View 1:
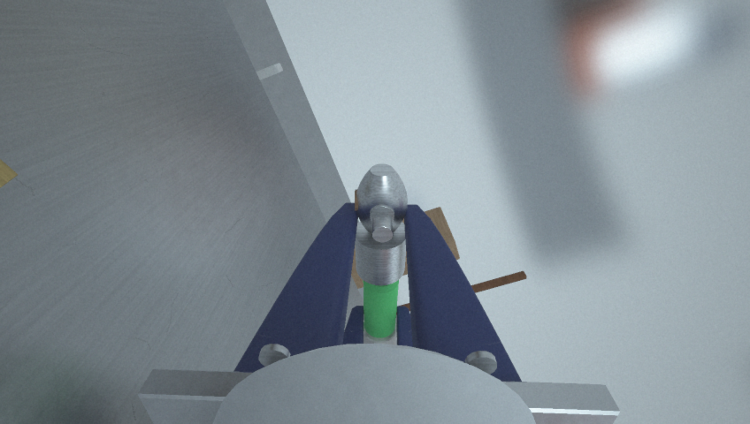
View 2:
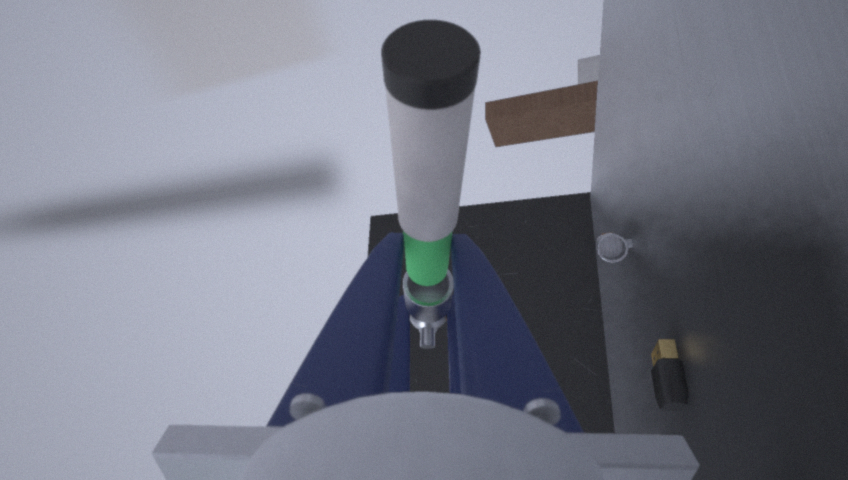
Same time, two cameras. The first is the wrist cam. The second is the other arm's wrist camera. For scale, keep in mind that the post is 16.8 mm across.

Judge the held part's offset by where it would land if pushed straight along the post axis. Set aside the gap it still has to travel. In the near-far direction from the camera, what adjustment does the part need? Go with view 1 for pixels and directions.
Move it farther from the camera.
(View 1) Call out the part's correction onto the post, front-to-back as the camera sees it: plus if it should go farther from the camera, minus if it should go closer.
+2.4 mm
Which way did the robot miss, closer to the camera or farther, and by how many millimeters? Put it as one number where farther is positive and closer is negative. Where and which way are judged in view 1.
-2.4 mm
